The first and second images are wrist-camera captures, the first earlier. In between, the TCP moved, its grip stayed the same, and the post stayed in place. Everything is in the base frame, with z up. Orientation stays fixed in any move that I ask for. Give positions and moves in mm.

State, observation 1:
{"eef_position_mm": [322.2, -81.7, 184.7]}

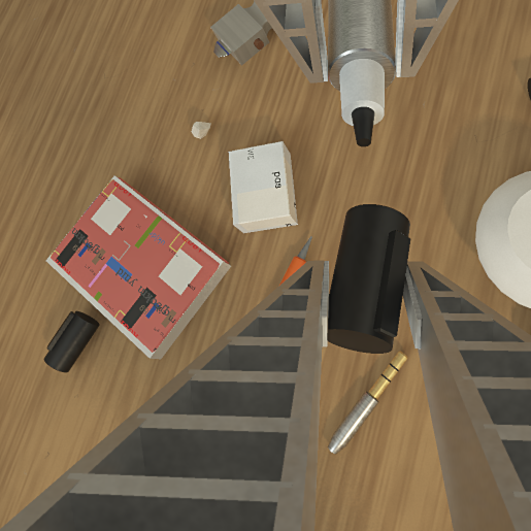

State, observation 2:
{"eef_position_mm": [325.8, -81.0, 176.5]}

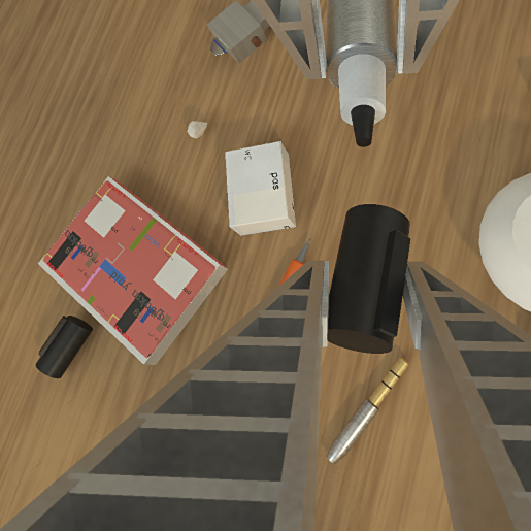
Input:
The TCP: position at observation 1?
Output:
[322.2, -81.7, 184.7]

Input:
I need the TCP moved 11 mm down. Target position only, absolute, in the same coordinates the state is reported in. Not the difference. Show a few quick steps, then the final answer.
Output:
Now at [325.8, -81.0, 176.5]
Move by [0.0, 0.0, -11.0]
x: 325.8 + 0.0 = 325.8
y: -81.0 + 0.0 = -81.0
z: 176.5 - 11.0 = 165.5
Final answer: [325.8, -81.0, 165.5]
